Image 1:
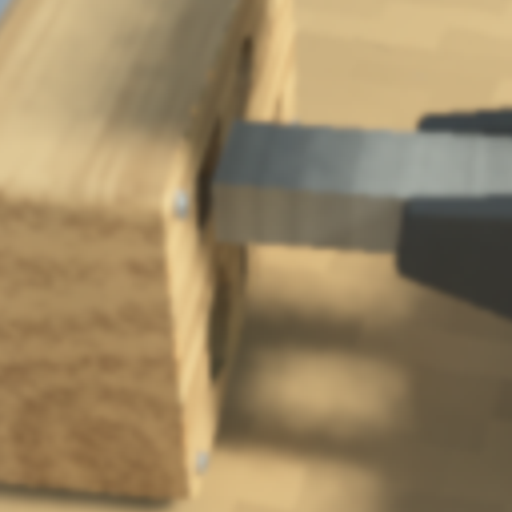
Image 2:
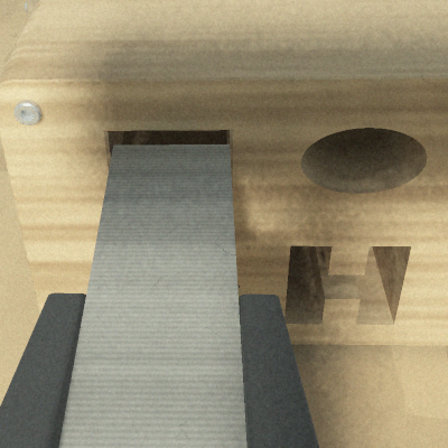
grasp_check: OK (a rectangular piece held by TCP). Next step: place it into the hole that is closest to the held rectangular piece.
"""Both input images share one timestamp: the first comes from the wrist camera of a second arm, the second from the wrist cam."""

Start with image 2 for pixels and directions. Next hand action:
Move the rectangular piece 0.6 mm to the left. Then slide it straight in.

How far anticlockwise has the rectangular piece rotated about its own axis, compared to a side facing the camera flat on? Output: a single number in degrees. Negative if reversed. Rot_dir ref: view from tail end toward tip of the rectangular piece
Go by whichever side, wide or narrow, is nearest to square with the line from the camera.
5
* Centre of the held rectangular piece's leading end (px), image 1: [224, 179]
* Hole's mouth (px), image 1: [209, 180]
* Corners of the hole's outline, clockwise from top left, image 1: [218, 114], [222, 178], [199, 248], [194, 183]
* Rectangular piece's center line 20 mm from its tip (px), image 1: [351, 188]
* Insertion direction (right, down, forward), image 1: [-0.99, -0.08, 0.11]
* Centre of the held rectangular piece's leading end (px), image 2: [172, 171]
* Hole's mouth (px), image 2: [169, 162]
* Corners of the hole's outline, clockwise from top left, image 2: [107, 132], [229, 132], [229, 190], [113, 191]
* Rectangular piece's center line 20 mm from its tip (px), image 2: [167, 266]
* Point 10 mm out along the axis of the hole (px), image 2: [166, 204]
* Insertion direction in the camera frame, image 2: [0.04, -0.55, 0.83]
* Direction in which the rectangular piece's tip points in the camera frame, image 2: [0.03, -0.55, 0.83]
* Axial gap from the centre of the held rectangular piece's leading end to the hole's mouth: 2.4 mm
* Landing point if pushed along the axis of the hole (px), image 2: [173, 162]
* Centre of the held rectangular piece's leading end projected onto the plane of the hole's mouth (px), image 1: [209, 178]
